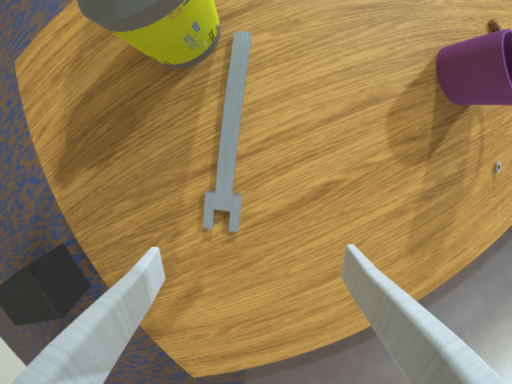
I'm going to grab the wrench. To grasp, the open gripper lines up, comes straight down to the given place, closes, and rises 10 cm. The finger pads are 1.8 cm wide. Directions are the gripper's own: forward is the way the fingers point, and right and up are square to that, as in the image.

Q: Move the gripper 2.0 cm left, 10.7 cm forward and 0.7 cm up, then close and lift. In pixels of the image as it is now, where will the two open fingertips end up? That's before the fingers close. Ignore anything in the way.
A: (182, 190) and (277, 189)

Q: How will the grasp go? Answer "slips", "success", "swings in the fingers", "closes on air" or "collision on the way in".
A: success

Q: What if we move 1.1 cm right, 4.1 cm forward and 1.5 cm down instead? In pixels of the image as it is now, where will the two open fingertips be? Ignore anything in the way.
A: (204, 250) and (334, 247)

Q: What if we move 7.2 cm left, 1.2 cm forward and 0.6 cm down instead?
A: (68, 250) and (191, 262)
